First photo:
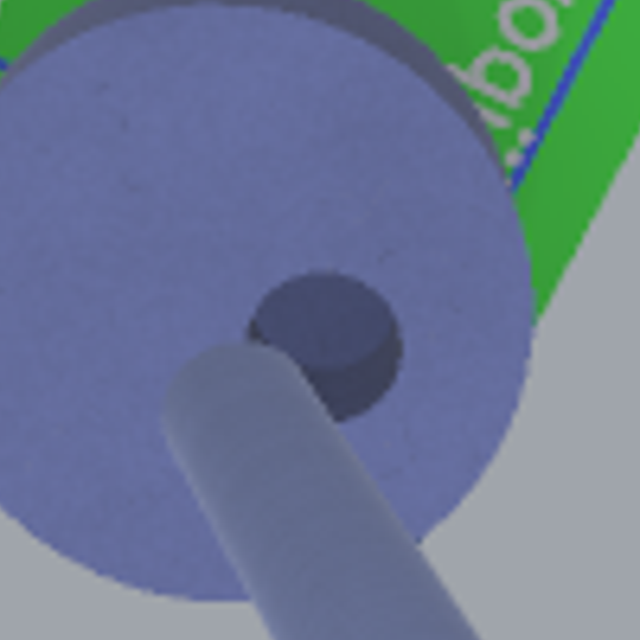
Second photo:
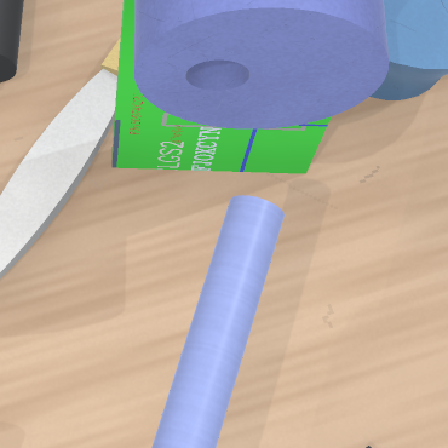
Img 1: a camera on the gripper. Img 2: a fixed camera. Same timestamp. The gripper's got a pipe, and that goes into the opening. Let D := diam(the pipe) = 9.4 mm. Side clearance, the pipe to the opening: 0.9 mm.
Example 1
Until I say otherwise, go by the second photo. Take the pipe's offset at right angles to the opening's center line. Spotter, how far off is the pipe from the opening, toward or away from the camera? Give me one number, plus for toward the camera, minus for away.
-1.3 mm

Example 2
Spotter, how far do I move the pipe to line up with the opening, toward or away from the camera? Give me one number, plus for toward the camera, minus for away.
+1.3 mm

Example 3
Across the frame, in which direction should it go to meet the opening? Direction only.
left

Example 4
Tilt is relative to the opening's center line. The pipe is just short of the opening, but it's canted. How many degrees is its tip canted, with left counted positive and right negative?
-17°
